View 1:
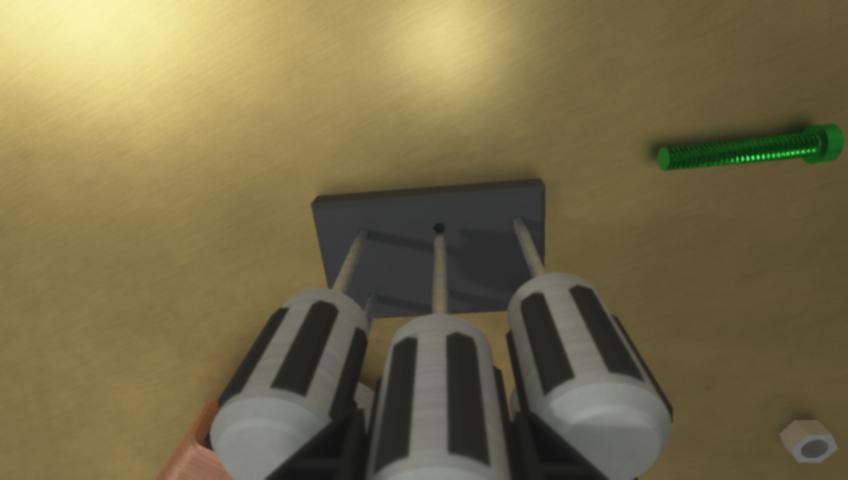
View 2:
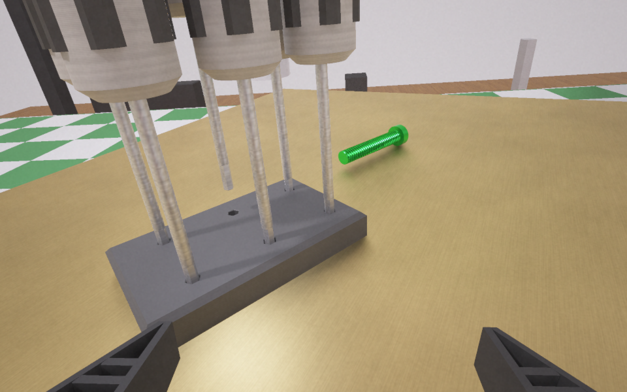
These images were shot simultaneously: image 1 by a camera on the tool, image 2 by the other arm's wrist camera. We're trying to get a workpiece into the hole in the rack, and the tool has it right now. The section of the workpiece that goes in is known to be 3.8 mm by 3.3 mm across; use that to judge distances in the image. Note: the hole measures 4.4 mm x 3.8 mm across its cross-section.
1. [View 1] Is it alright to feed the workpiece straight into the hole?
Not yet. Roll the workpiece 5 deg counterclockwise, as seen from its rear end. Then slide it straight in.
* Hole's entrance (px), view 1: (439, 228)
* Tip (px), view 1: (440, 240)
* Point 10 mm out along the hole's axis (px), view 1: (439, 240)
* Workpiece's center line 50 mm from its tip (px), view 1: (439, 329)
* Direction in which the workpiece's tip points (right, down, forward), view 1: [0.03, -0.40, 0.92]
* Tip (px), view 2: (228, 188)
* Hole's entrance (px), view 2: (233, 212)
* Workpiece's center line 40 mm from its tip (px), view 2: (206, 76)
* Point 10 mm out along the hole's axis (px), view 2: (228, 189)
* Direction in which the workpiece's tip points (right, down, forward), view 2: [0.07, 0.89, 0.46]
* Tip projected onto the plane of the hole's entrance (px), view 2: (233, 212)
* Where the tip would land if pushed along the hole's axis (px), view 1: (440, 228)
